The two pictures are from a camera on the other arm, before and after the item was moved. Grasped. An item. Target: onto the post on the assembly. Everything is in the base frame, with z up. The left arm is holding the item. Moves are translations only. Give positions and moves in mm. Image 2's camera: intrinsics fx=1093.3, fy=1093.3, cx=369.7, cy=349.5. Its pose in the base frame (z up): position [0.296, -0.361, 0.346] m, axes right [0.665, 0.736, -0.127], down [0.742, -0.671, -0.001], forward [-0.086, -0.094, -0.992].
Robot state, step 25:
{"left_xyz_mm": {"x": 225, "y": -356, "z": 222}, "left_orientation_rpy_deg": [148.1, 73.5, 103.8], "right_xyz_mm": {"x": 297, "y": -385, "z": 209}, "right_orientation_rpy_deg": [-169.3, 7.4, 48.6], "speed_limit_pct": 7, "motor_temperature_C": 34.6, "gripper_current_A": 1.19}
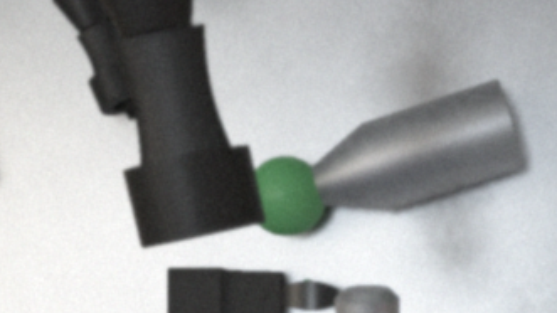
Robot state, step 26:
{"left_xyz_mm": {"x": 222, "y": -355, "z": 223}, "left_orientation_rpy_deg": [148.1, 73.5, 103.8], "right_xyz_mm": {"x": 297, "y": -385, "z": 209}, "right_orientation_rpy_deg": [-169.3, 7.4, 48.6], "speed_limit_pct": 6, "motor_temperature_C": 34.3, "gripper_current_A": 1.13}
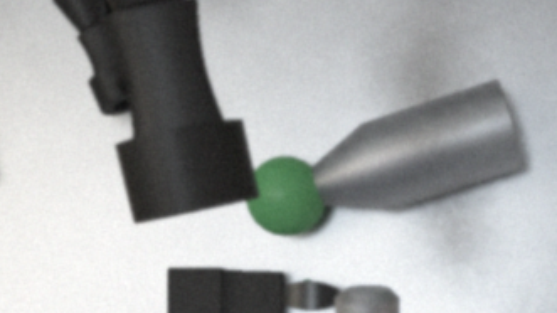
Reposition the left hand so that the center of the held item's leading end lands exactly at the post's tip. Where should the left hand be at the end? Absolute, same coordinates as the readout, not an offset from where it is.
{"x": 243, "y": -346, "z": 224}
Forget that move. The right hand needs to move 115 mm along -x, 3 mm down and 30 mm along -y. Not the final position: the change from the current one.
{"x": -115, "y": -30, "z": -3}
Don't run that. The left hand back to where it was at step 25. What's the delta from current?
{"x": 3, "y": -1, "z": -1}
